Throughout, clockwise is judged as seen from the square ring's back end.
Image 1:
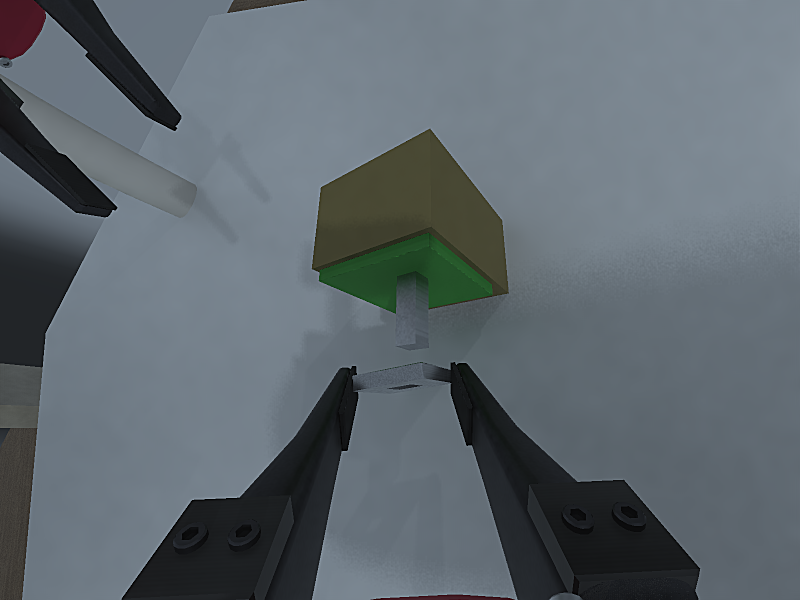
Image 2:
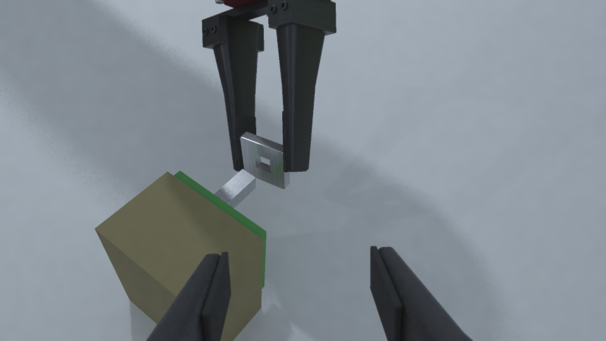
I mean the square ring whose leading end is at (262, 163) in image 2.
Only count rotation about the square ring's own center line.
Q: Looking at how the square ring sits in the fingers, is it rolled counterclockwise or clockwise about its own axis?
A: Counterclockwise
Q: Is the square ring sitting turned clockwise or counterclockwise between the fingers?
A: Counterclockwise
